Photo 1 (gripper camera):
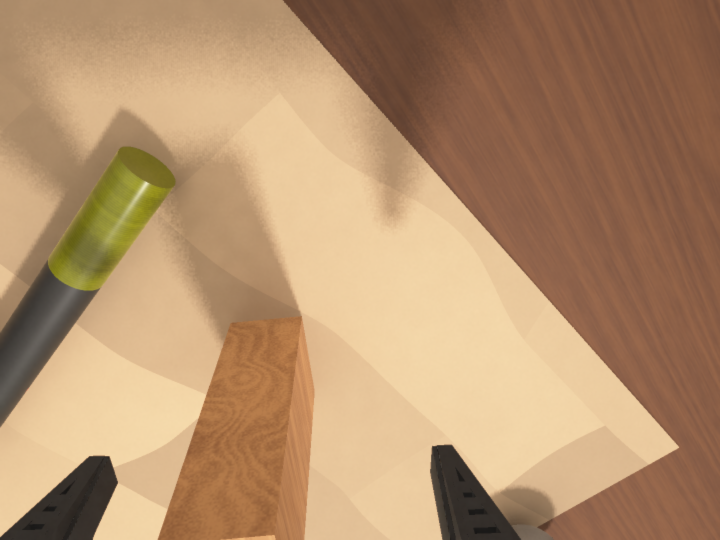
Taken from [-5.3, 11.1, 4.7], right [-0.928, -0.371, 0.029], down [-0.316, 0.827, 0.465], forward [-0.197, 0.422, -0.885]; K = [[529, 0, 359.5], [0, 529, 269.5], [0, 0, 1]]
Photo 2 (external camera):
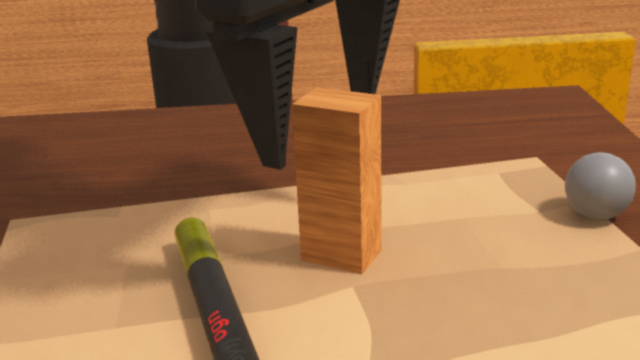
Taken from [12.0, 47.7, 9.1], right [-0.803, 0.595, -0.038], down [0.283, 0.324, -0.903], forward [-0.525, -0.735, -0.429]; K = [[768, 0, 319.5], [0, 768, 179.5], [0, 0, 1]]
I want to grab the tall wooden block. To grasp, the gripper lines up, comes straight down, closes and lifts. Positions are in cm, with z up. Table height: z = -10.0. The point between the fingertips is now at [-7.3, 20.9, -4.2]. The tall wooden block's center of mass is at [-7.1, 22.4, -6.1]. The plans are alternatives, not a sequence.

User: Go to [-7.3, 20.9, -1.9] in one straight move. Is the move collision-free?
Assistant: Yes

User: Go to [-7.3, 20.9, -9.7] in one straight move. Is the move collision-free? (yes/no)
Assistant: no

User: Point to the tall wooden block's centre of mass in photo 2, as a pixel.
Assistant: [339, 181]

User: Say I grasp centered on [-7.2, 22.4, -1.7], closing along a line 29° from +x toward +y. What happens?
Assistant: The fingers miss it, and close on air.

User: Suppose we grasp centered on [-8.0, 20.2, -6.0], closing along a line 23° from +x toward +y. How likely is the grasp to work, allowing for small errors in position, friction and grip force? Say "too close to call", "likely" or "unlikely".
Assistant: likely

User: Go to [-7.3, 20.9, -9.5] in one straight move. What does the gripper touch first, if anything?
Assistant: The tall wooden block

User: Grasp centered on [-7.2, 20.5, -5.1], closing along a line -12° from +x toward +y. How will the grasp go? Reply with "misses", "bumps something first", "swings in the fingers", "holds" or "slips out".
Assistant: slips out

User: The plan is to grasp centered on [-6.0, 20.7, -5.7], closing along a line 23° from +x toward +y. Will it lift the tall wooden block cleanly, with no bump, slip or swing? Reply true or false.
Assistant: true

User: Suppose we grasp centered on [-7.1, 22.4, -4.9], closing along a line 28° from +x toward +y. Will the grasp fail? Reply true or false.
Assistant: false
